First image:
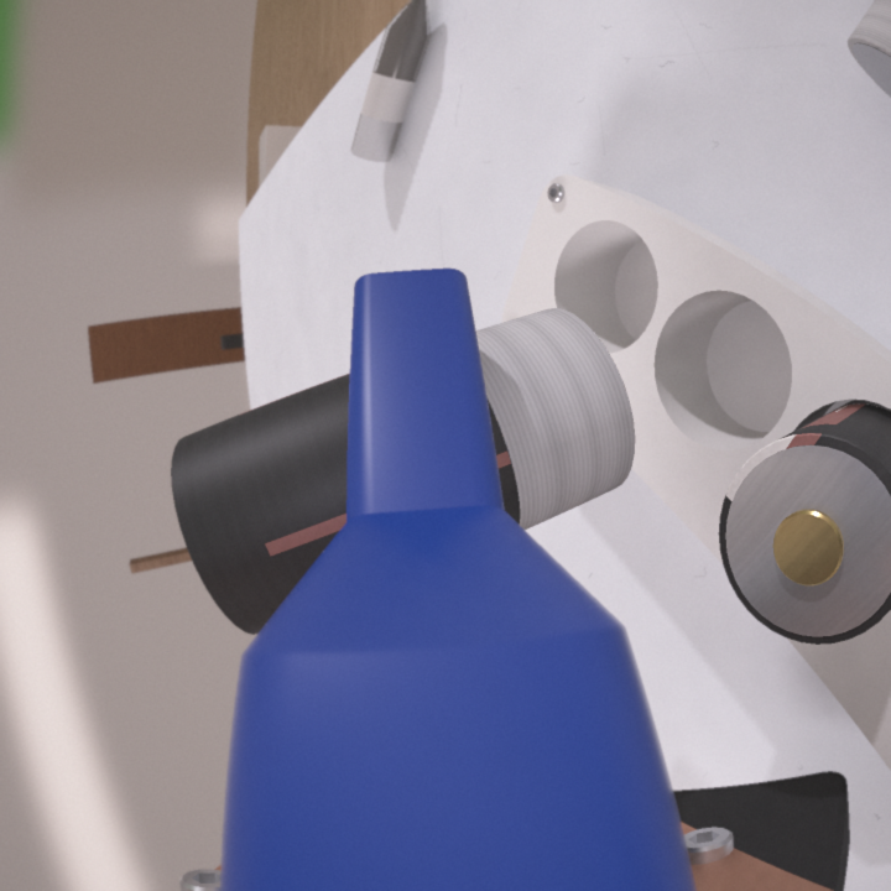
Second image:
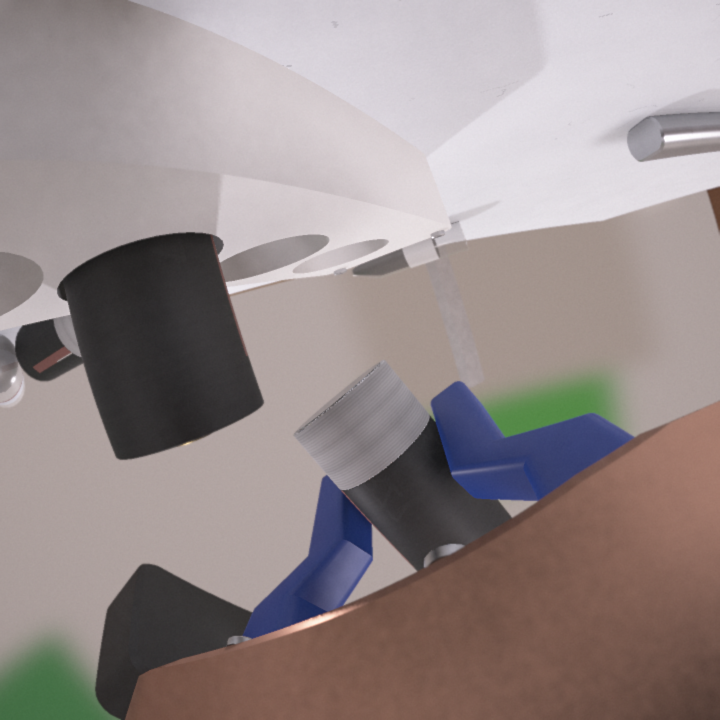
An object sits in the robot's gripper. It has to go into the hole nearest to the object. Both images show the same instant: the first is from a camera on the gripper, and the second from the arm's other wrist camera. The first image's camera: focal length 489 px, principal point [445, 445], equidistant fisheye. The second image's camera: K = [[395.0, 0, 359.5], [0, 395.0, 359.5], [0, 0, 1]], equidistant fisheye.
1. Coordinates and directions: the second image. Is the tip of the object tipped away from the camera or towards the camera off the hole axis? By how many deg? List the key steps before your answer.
If it were straight, the object would be seen about 100° from end-on
It's seen about 92° from end-on
Its rear end leans 100 - 92 = 8° towards the camera, so its tip points away from the camera
Answer: Away, 8 degrees
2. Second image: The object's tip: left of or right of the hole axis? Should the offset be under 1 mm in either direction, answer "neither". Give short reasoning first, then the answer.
Tip at [337, 396], hole at [267, 260]
Gap along the axis ≈ 33.3 mm
Pushed straight in, it lands at [291, 251]
Its miss has a component of 25.6 px right
Scale that way ≈ 4.57 px/mm
Offset = 25.6 / 4.57 = 5.6 mm
Answer: Right
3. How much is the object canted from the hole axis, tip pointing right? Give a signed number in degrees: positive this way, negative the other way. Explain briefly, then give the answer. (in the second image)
Tip at [337, 396]
30 mm back along its center line: [421, 495]
If it were straight, that would be at [377, 512]
The difference has a component of 45.8 px right
At about 4.26 px/mm, that's 45.8 / 4.26 = 10.8 mm
Its rear end leans asin(10.8 / 30) = 21° that way, so its tip points left
Answer: -21
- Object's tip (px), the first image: [578, 400]
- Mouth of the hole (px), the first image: [718, 371]
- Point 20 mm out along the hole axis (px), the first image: [661, 377]
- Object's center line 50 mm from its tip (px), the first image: [220, 535]
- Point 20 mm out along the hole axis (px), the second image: [294, 346]
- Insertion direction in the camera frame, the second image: [-0.30, -0.95, -0.10]
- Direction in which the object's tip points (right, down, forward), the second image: [-0.64, -0.77, -0.01]
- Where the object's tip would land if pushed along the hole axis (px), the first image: [694, 382]
